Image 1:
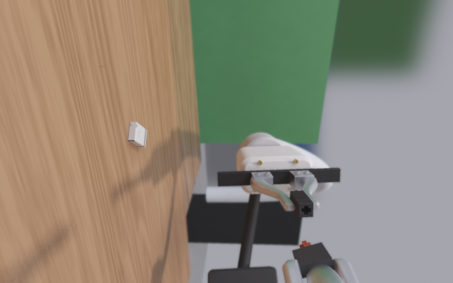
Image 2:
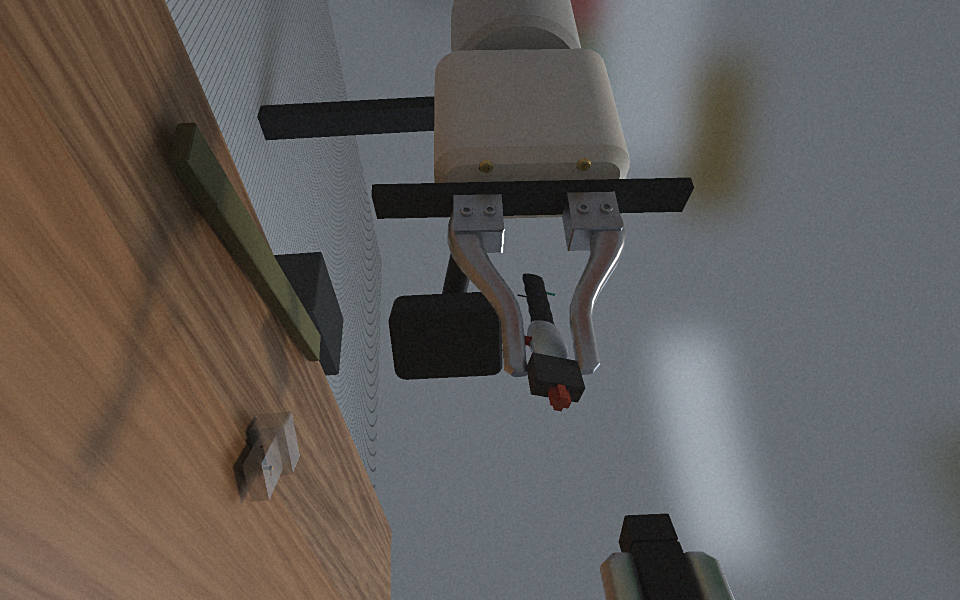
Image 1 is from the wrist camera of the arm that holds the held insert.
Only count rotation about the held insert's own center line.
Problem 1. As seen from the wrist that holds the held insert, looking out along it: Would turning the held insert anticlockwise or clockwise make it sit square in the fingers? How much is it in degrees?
clockwise, 16°

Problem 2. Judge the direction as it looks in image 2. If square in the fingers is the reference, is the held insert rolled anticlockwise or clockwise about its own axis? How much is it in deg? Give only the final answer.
clockwise, 16°

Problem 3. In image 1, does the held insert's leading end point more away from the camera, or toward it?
away

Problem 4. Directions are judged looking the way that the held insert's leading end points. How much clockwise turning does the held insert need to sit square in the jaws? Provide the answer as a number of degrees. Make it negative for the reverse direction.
+16

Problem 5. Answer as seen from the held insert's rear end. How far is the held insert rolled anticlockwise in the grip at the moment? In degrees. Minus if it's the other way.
+16
